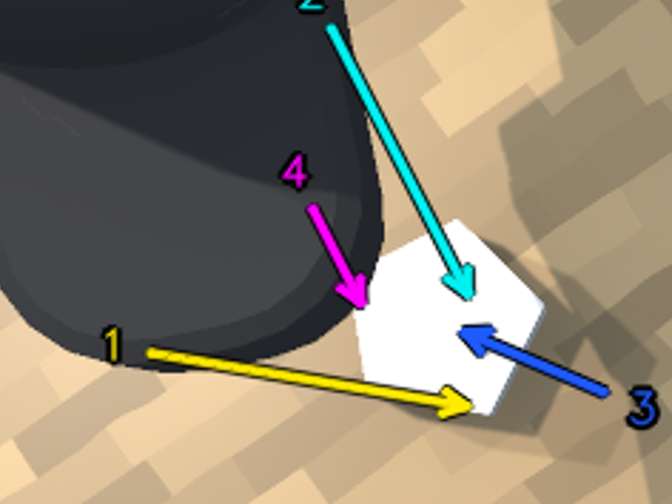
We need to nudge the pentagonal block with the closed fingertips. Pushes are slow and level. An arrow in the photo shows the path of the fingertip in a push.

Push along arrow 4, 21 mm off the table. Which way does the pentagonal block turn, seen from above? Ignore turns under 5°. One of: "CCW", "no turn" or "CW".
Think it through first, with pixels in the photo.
The push goes from (312, 208) to (360, 303).
In the photo, it goes mostly down.
The center of mass is at (445, 325).
The push's line passes left of the center of mass.
Pushing down, left of the center of mass, turns it counterclockwise.
Answer: CCW
